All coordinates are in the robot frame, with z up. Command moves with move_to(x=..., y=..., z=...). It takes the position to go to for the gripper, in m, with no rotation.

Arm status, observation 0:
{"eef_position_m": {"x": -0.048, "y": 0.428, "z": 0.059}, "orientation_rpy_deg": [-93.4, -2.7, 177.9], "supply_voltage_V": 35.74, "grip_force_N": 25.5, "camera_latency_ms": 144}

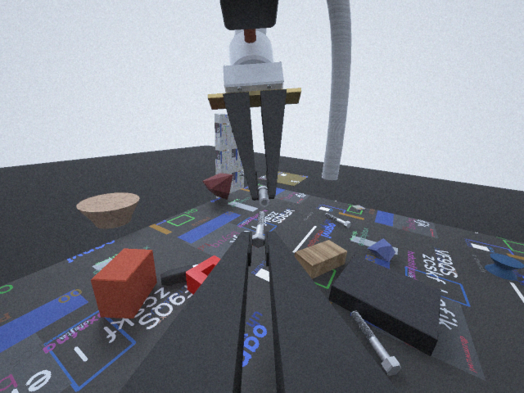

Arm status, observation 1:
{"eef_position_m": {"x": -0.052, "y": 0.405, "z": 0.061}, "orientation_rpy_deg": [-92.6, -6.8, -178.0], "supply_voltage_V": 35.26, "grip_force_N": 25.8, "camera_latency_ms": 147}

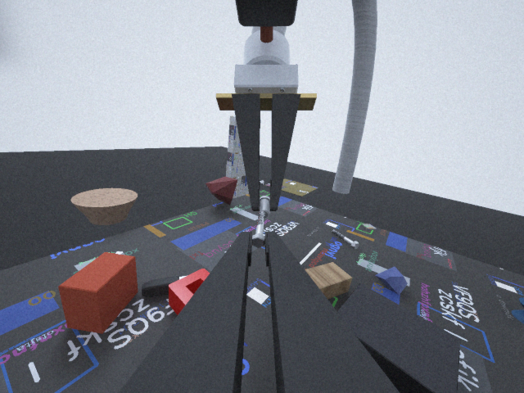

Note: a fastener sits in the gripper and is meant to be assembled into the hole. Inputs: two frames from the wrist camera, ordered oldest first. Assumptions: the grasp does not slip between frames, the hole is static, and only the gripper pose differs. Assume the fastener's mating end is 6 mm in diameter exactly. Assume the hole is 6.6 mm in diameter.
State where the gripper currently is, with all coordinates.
{"x": -0.052, "y": 0.405, "z": 0.061}
